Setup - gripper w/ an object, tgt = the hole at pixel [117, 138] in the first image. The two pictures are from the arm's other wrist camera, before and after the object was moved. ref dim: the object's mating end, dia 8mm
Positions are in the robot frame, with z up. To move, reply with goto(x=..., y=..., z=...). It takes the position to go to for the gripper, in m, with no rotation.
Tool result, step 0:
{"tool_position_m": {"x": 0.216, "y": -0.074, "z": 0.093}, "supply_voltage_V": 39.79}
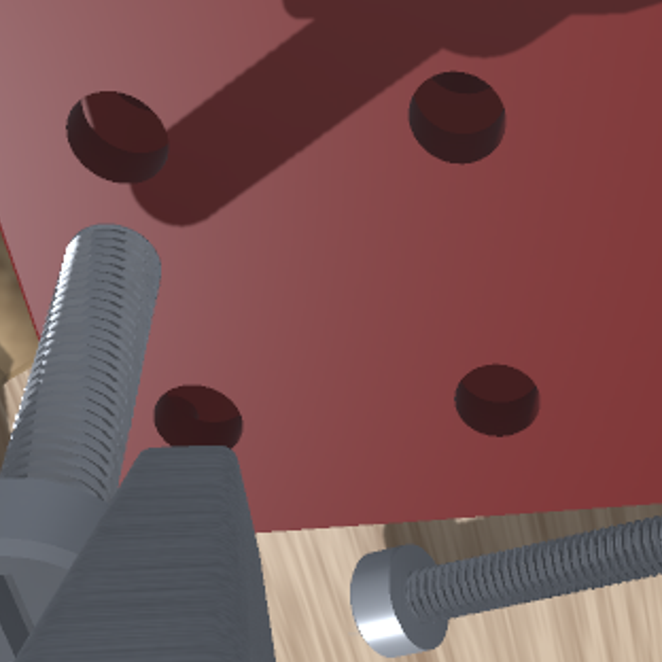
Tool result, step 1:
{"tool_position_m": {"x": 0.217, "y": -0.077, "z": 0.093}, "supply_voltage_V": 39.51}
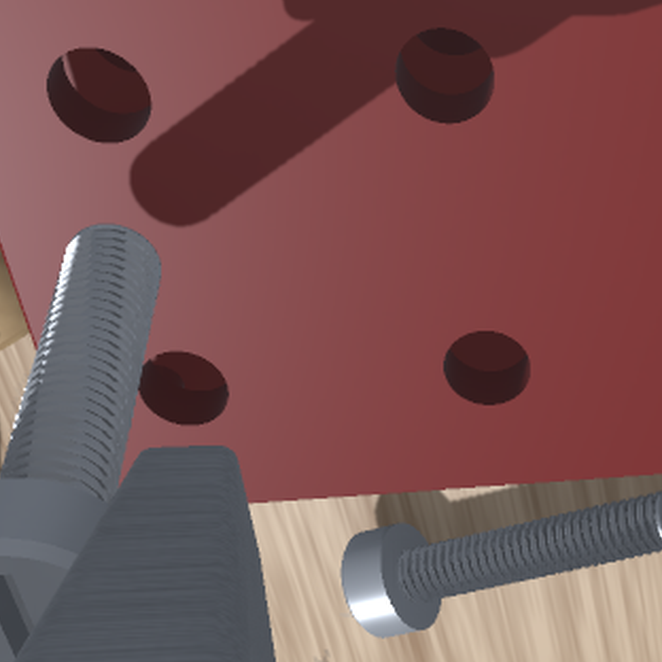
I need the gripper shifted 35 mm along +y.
goto(x=0.217, y=-0.042, z=0.093)

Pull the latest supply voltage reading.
39.51 V
